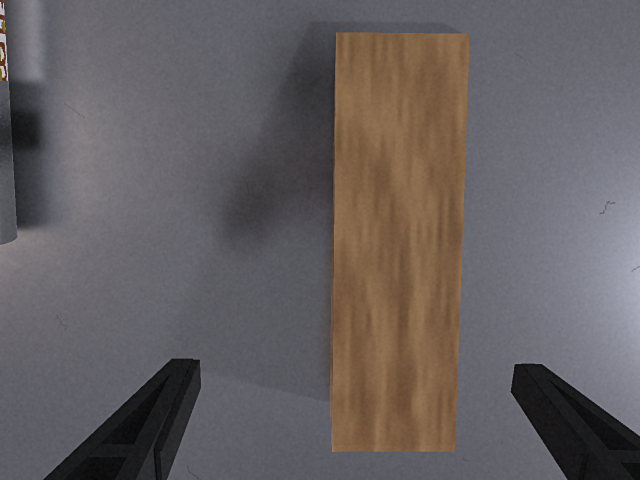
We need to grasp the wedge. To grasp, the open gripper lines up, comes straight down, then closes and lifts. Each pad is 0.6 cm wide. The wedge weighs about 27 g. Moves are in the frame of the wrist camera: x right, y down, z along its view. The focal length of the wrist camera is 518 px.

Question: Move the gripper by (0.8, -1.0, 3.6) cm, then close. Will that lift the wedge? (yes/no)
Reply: yes
